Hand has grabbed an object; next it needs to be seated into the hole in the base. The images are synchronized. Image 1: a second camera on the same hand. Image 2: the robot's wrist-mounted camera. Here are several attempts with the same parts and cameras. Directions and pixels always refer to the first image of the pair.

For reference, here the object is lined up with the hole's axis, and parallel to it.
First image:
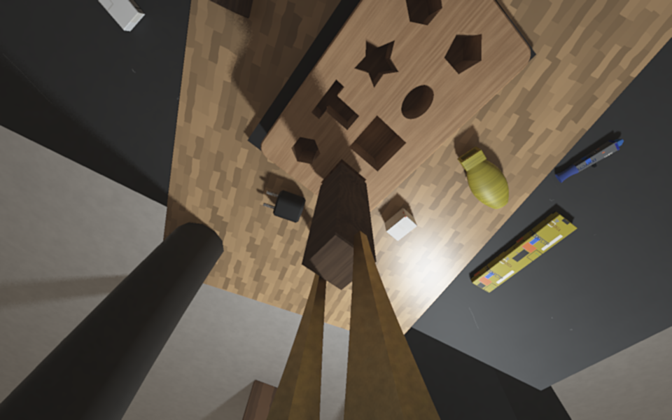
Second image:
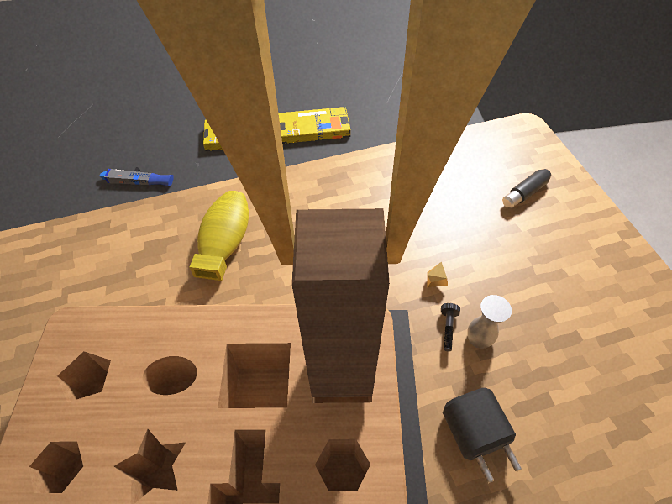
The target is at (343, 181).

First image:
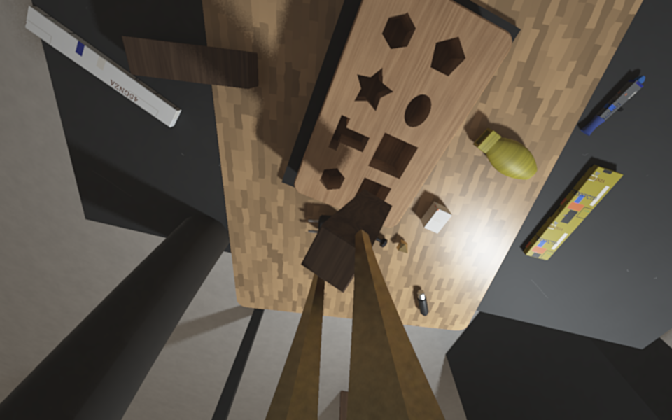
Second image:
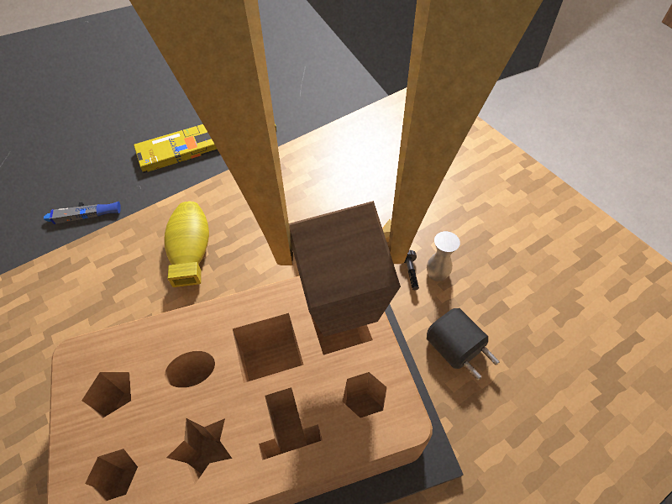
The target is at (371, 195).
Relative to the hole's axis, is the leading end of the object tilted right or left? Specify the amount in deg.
Right, 13°

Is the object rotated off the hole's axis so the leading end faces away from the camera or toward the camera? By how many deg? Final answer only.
Away, 17°
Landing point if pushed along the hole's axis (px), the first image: (368, 195)
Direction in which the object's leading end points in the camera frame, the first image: [0.31, -0.25, 0.92]

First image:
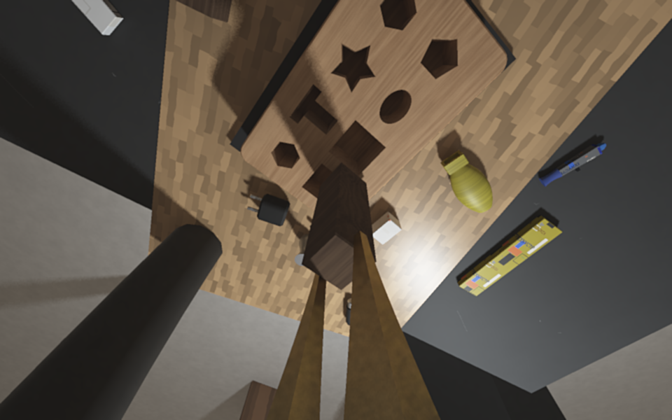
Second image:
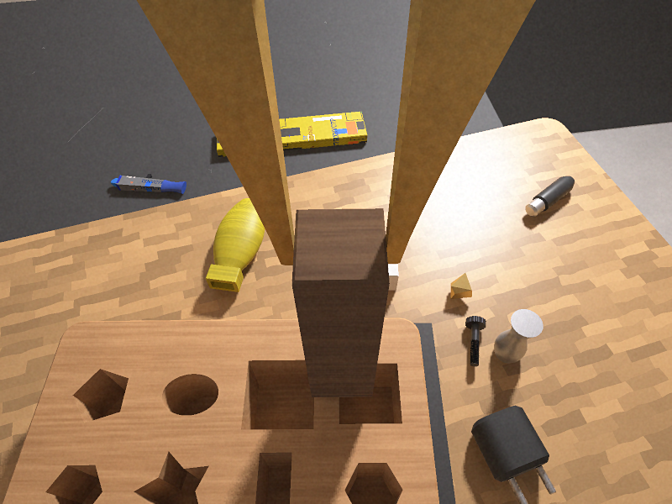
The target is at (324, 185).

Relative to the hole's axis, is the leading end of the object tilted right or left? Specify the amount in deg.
0°

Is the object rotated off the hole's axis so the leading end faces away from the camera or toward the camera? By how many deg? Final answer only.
0°
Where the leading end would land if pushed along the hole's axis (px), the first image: (343, 182)
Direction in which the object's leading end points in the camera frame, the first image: [0.05, -0.49, 0.87]

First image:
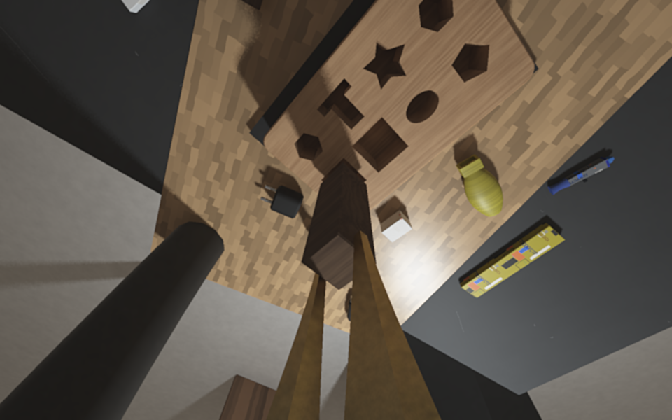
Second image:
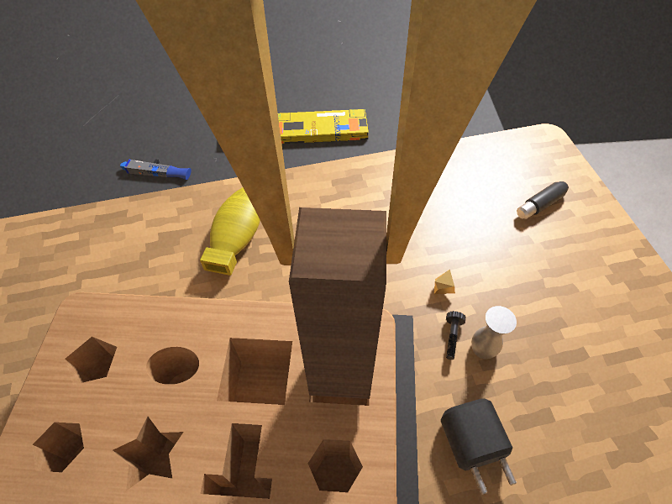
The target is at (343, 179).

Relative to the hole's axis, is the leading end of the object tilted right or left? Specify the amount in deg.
0°

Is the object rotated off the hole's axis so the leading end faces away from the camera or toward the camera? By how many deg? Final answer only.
0°
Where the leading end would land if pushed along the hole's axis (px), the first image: (343, 180)
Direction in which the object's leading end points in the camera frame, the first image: [0.05, -0.49, 0.87]

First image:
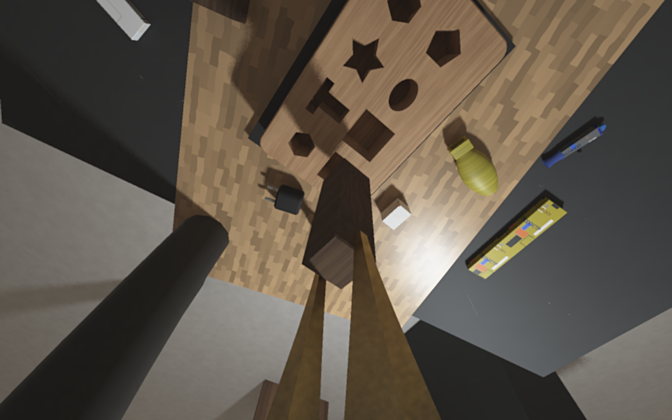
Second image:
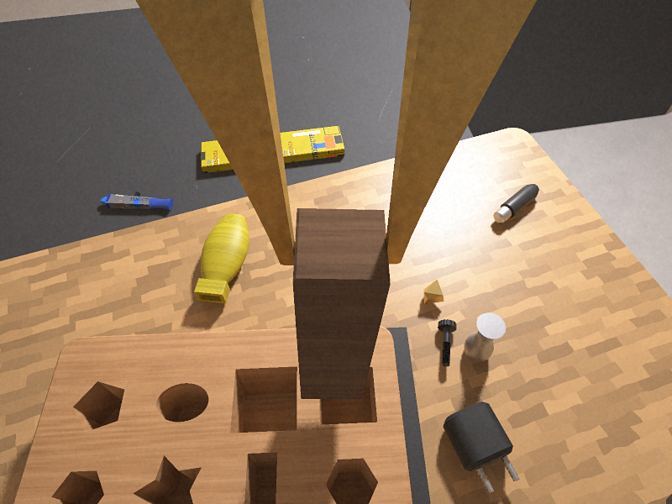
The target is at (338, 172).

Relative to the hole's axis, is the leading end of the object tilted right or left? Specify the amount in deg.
Right, 1°

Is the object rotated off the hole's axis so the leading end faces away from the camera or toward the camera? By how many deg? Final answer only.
Toward, 3°
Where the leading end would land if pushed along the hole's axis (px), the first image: (346, 169)
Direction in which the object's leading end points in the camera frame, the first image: [0.07, -0.53, 0.84]

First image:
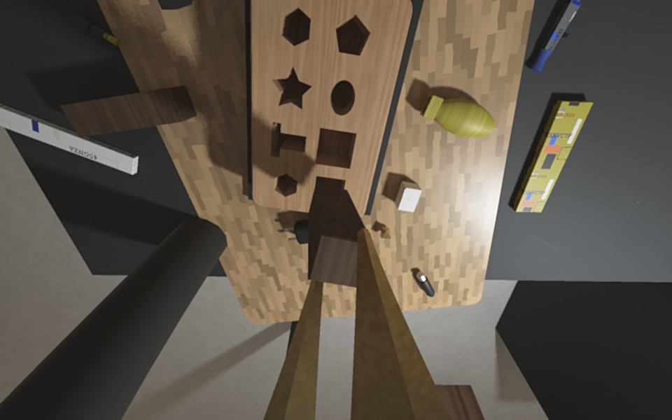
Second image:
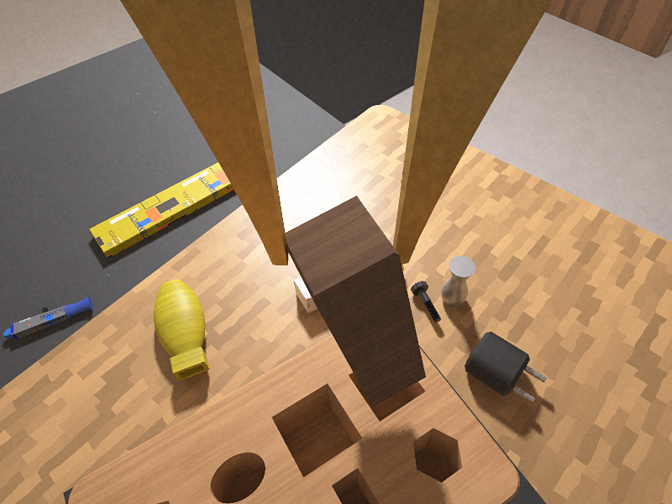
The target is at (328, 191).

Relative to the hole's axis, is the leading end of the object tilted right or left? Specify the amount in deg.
Left, 5°

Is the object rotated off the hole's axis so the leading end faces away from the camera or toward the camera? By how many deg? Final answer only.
Away, 10°
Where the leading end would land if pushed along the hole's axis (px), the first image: (328, 188)
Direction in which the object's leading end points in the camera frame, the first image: [-0.09, -0.34, 0.93]
